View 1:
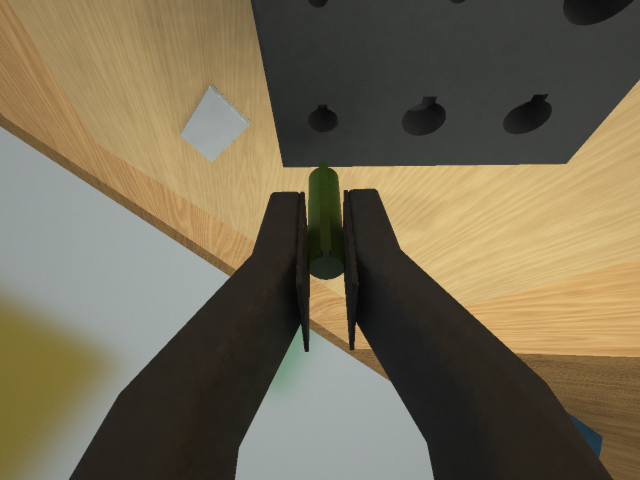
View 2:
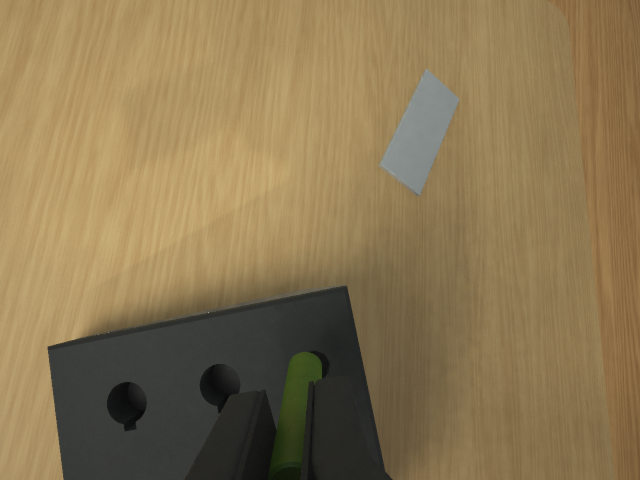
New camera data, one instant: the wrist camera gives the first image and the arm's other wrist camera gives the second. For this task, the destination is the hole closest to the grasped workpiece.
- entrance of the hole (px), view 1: (322, 121)
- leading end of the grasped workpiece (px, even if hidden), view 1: (323, 178)
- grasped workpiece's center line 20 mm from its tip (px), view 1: (325, 223)
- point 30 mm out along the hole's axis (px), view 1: (321, 203)
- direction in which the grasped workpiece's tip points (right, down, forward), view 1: [-0.01, -0.69, 0.72]
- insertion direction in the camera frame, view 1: [0.01, -0.88, 0.48]
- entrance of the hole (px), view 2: (314, 366)
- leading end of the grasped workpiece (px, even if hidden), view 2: (305, 365)
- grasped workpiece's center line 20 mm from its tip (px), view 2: (299, 420)
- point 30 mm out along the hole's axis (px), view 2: (306, 402)
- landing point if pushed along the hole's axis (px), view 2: (310, 350)
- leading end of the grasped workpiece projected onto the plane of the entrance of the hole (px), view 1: (324, 133)
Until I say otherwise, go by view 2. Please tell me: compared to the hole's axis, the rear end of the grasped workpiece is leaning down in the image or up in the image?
down
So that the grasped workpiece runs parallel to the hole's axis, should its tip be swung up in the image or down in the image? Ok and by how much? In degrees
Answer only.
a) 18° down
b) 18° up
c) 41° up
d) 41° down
a
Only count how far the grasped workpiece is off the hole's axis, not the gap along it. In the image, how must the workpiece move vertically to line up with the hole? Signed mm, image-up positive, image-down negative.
-4.8 mm
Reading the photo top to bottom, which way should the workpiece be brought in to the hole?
Toward the bottom
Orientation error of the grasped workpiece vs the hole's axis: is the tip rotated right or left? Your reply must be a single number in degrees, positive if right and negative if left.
-1
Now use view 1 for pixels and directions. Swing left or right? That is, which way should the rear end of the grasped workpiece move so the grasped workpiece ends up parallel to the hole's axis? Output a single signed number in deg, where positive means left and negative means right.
1
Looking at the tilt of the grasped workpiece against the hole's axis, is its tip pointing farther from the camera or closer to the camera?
farther
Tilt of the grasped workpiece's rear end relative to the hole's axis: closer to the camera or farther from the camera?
closer
